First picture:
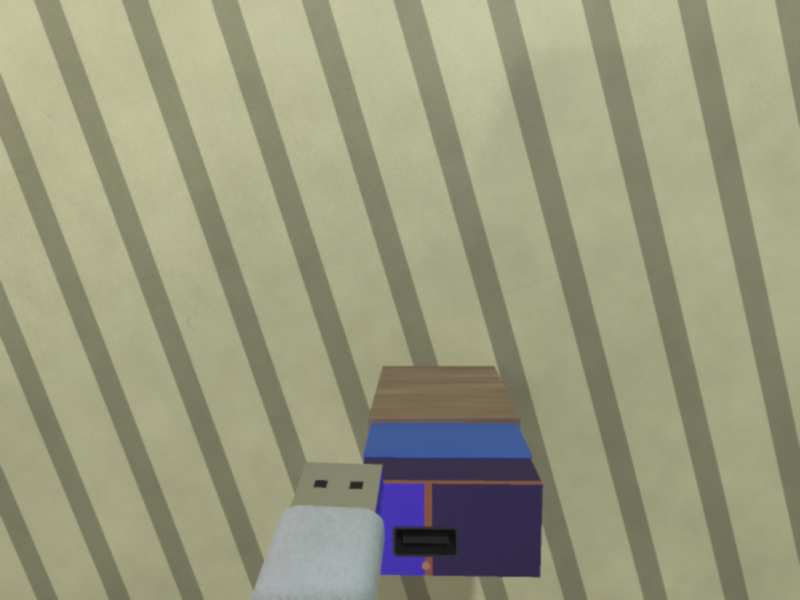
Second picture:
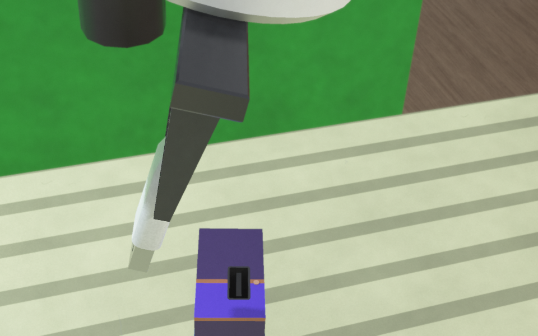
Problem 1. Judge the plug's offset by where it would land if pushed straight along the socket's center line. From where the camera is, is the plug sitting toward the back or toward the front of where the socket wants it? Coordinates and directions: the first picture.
front

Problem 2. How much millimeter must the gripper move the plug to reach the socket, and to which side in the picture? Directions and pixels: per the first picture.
18 mm to the right

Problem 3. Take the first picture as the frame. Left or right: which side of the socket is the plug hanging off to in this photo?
left

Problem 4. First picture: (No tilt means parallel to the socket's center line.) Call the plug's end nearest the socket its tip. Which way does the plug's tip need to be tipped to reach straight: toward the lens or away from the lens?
Away from the lens, by 16.7°.

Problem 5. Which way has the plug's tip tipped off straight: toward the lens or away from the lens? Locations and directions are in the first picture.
Toward the lens, by 16.7°.

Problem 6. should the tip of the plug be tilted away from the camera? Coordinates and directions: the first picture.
yes
